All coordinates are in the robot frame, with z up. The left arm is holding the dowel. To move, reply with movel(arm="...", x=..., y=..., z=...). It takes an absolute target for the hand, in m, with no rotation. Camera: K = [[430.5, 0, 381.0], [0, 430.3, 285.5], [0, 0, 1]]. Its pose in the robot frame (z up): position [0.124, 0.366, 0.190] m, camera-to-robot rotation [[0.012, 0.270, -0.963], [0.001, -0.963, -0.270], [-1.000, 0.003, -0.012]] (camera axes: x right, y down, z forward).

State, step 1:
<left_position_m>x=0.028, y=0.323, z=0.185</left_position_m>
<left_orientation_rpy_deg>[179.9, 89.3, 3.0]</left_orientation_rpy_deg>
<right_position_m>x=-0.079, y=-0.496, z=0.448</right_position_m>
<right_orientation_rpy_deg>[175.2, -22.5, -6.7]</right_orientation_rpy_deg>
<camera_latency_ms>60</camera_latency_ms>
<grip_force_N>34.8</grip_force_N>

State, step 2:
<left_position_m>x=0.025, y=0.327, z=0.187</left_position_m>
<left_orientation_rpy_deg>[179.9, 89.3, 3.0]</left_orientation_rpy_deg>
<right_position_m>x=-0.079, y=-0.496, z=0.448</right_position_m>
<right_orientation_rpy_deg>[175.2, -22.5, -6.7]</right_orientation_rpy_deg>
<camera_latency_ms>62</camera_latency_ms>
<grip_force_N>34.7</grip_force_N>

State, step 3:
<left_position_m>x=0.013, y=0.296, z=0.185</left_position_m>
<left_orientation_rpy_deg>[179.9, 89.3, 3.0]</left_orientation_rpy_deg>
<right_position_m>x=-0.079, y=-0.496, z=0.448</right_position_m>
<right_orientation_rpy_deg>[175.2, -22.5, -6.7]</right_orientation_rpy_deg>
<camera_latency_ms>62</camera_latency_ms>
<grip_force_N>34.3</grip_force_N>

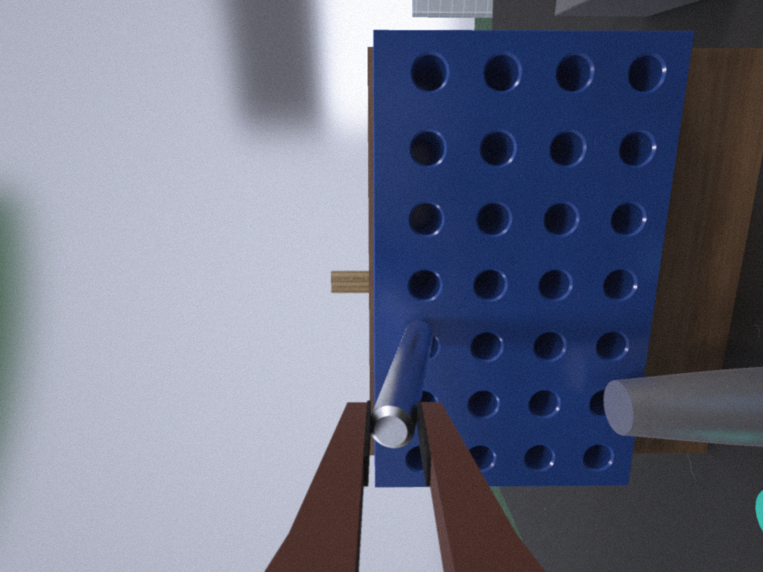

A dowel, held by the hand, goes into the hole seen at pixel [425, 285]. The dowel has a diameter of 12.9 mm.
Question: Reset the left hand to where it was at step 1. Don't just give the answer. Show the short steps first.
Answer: Now at x=0.013, y=0.296, z=0.185
Move by x=0.015, y=0.027, z=0.000
x: 0.013 + 0.015 = 0.028
y: 0.296 + 0.027 = 0.323
z: 0.185 + 0.000 = 0.185
So: movel(arm="left", x=0.028, y=0.323, z=0.185)

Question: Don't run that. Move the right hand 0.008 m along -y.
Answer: movel(arm="right", x=-0.079, y=-0.504, z=0.448)

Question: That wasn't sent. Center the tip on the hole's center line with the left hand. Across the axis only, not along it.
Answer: movel(arm="left", x=0.012, y=0.317, z=0.183)
